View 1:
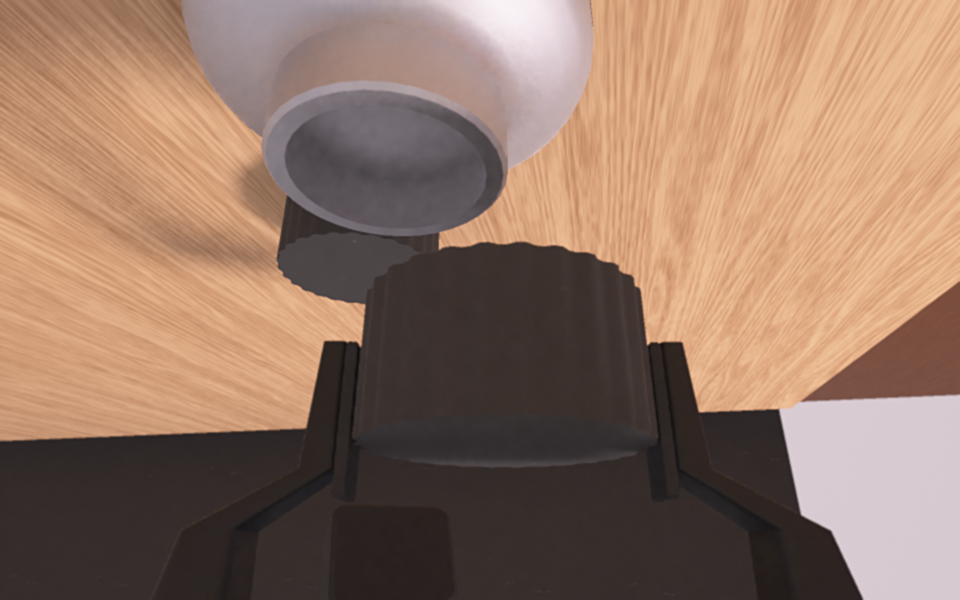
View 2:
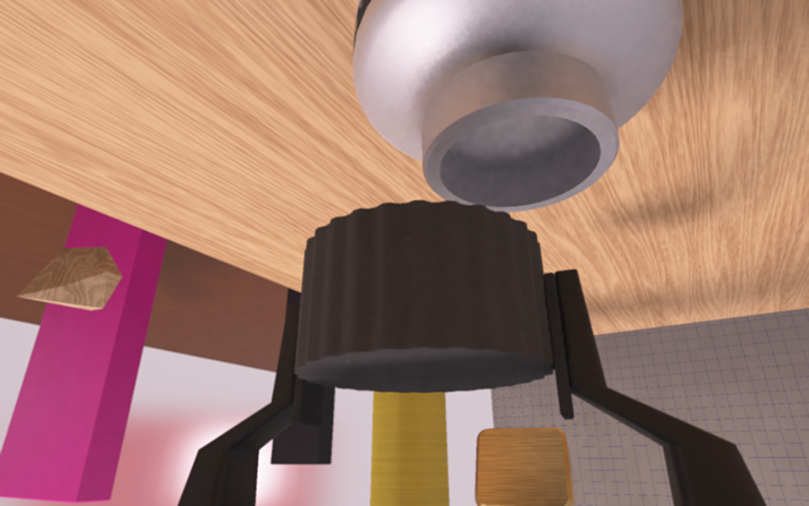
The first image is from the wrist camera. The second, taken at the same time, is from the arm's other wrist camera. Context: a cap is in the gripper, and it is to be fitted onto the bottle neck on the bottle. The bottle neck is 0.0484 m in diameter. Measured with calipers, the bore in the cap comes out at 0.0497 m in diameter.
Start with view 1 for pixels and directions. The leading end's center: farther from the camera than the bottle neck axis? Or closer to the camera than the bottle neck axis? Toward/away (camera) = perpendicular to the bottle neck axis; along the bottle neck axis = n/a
Farther
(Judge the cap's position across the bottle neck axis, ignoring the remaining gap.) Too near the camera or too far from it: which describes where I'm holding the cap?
Too far from it.
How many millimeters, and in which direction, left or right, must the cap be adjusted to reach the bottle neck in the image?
23.7 mm, left
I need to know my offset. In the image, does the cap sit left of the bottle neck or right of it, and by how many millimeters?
Right of it, 23.7 mm
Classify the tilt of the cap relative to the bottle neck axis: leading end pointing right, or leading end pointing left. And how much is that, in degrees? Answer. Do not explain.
0 degrees
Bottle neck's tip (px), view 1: [387, 176]
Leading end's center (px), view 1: [502, 309]
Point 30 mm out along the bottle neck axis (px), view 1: [376, 314]
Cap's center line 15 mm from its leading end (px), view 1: [503, 382]
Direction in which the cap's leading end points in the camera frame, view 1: [0.01, -0.92, 0.39]
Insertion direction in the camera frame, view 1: [0.00, -0.92, 0.39]
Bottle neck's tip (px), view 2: [517, 168]
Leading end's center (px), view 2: [421, 258]
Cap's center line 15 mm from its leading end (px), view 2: [422, 320]
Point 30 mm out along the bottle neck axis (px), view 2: [529, 278]
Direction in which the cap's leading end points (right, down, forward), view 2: [-0.01, -0.92, 0.39]
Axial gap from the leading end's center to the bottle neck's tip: 25.2 mm
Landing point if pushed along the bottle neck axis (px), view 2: [420, 167]
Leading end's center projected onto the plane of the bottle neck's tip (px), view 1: [501, 202]
